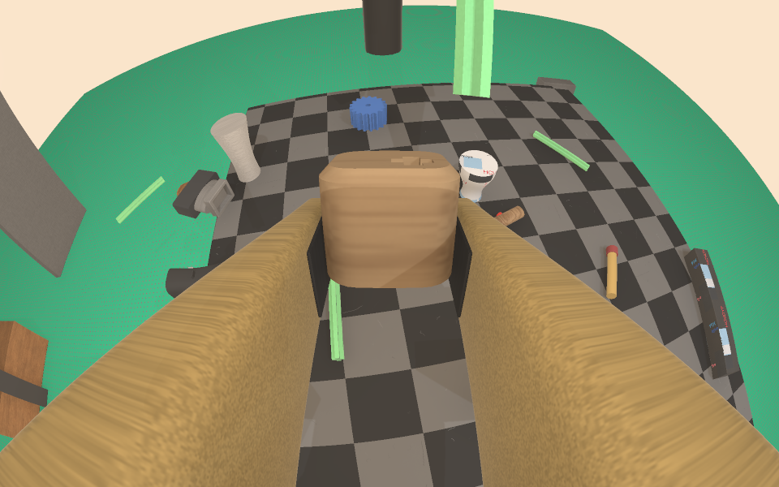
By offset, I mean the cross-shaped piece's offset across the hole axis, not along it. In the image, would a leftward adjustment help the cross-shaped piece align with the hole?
Yes

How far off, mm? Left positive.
-12 mm

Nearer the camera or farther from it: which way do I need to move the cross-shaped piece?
Nearer the camera.

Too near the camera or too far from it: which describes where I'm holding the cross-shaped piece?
Too far from it.

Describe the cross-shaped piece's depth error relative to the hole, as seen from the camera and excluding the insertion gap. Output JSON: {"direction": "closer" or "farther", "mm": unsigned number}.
{"direction": "farther", "mm": 2}
